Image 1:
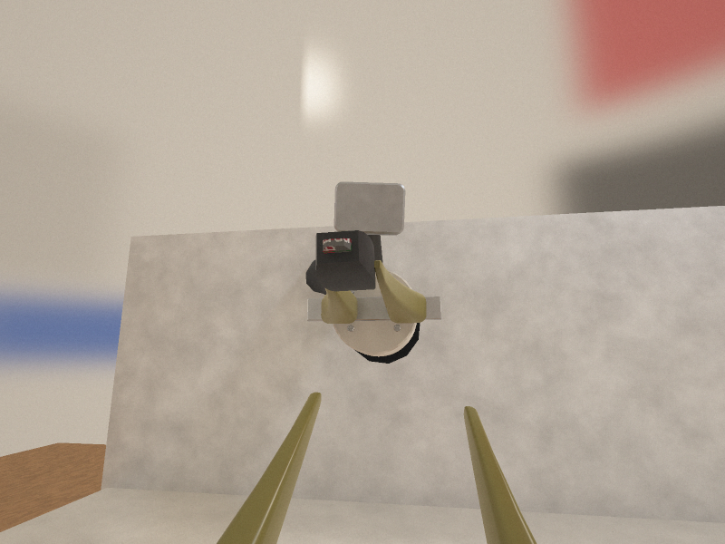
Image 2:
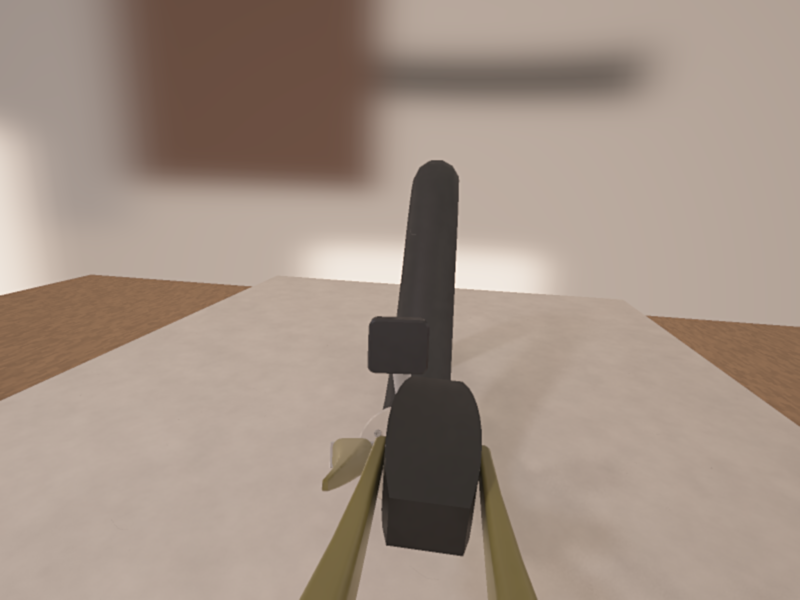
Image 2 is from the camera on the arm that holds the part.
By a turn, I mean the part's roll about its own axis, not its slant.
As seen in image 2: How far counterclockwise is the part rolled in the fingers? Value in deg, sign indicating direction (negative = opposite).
-2
